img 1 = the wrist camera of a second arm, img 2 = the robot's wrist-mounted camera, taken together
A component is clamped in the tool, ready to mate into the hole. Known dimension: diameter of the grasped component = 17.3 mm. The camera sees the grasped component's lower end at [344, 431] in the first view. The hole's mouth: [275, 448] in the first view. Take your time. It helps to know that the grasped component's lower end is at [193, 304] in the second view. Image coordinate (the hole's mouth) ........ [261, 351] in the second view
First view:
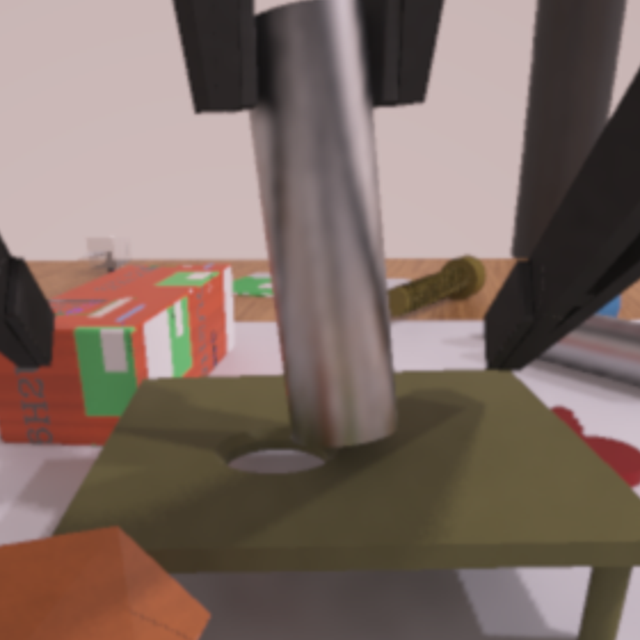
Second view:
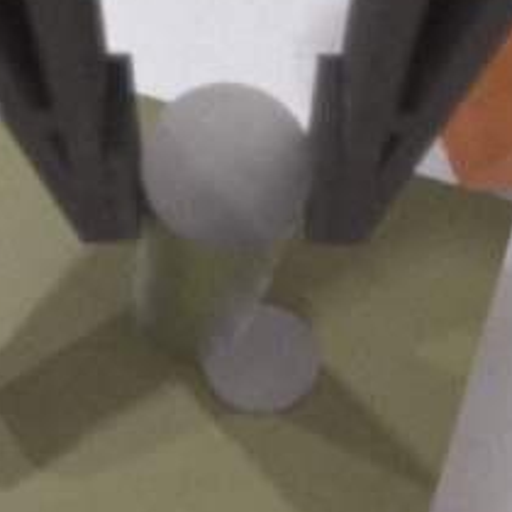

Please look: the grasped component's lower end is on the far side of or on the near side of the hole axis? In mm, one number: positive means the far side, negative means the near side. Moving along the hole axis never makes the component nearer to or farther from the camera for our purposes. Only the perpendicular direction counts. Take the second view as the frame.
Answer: 6
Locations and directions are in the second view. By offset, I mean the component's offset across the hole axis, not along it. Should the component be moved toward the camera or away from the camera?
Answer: toward the camera
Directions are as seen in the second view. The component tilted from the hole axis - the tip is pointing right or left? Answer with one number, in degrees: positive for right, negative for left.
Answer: -5
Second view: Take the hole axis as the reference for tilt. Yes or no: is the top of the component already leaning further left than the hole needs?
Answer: no
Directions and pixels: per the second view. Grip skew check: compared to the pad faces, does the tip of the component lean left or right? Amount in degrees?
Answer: left, 5 deg
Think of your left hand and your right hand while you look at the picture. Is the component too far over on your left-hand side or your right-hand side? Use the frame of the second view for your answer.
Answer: It's too far over on the left-hand side.
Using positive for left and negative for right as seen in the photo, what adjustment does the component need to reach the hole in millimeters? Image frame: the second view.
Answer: -10 mm
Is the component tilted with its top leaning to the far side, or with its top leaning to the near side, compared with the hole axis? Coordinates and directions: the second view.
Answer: near side
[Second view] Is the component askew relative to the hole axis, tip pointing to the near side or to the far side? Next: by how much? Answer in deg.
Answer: far side, 8 deg
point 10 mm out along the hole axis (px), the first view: [274, 391]
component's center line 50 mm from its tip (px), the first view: [307, 83]
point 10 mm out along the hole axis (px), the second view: [264, 327]
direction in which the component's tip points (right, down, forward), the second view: [-0.06, 0.08, 1.00]
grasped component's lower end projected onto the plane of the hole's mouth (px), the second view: [194, 313]
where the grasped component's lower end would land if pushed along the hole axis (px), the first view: [344, 452]
